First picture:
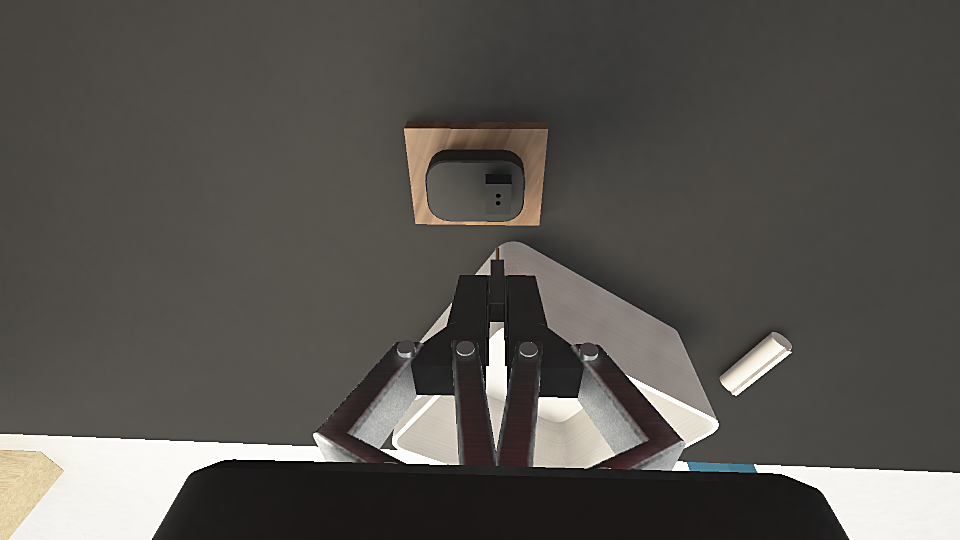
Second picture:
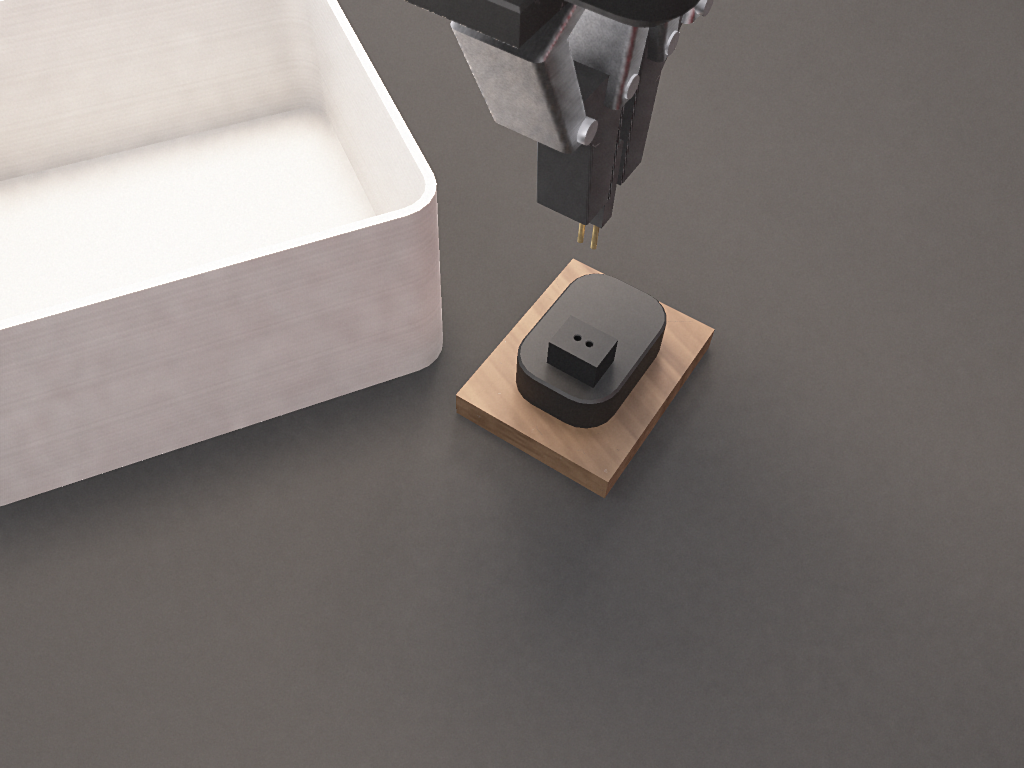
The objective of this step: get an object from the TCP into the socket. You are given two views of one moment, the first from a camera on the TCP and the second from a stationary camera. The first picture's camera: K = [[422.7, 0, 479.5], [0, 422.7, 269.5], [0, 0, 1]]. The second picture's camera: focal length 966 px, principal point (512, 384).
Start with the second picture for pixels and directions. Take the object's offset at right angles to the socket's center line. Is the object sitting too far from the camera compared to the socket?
Yes

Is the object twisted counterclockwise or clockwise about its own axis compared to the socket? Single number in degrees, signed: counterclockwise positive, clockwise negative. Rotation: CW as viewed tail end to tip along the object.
1

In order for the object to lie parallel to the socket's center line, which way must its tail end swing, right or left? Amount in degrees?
0°

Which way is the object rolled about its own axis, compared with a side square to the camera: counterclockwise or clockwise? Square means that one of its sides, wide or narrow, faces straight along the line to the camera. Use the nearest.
Clockwise
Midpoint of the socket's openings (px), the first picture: (498, 199)
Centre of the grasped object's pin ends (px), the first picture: (497, 252)
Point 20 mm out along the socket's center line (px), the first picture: (498, 225)
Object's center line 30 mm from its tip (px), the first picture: (497, 311)
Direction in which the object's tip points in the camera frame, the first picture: [0.04, -0.62, 0.78]
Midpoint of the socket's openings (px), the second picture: (583, 340)
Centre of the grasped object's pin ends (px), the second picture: (586, 244)
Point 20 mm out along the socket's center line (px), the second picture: (591, 289)
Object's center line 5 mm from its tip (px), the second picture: (588, 228)
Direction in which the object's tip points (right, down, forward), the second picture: [-0.03, 0.58, 0.81]
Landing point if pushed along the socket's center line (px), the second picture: (574, 335)
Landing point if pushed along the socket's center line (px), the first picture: (497, 205)
